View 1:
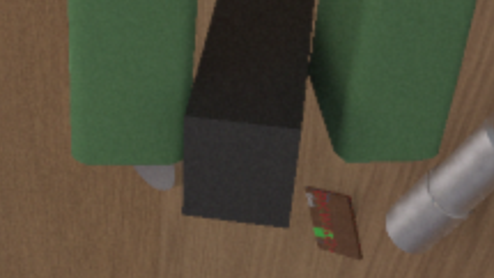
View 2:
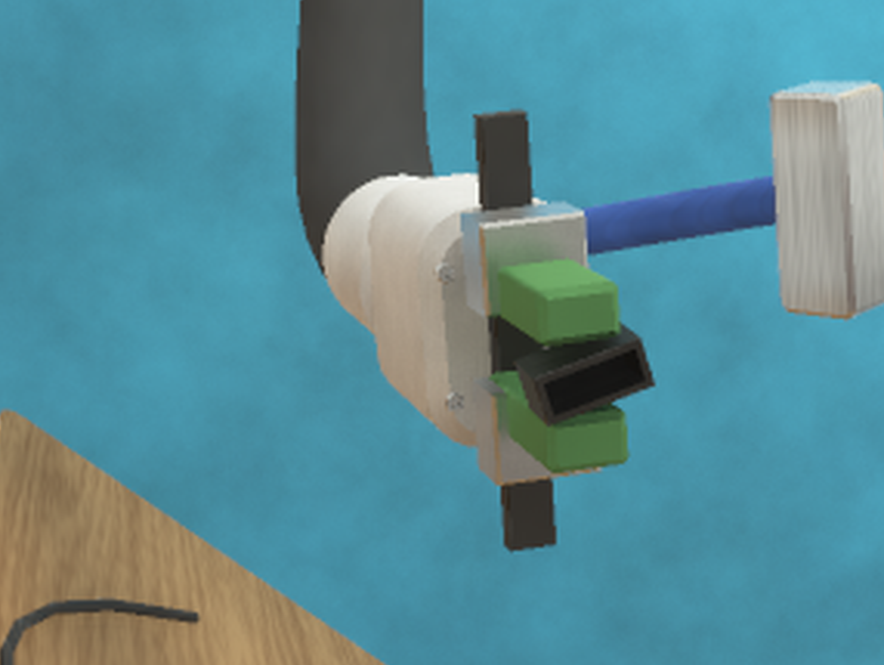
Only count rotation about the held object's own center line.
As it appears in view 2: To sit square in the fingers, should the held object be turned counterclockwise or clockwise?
Clockwise

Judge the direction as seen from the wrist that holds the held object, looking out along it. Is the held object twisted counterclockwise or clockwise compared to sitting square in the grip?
Clockwise
